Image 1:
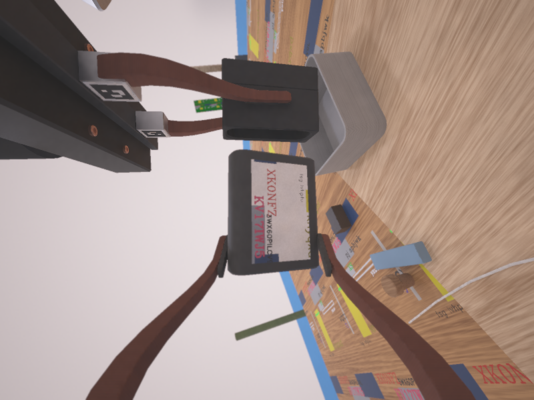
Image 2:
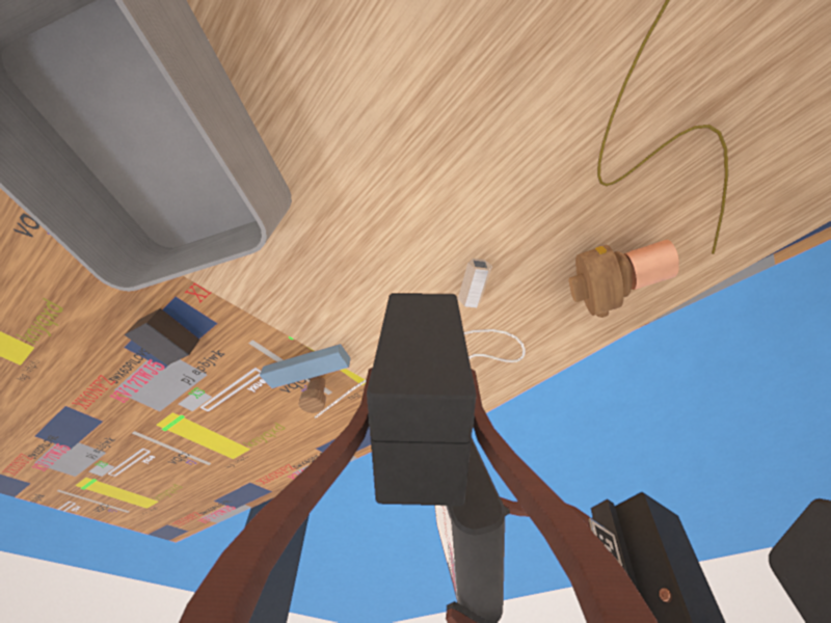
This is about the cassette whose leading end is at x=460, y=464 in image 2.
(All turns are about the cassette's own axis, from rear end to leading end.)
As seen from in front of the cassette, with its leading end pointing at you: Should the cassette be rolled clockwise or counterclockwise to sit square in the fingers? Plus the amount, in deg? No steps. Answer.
Clockwise, 25°

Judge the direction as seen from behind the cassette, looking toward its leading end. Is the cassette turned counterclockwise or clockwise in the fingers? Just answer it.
Clockwise

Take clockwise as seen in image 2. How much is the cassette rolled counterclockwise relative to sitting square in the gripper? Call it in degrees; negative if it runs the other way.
25

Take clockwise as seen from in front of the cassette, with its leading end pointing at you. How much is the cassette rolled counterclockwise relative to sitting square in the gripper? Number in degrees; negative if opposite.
25
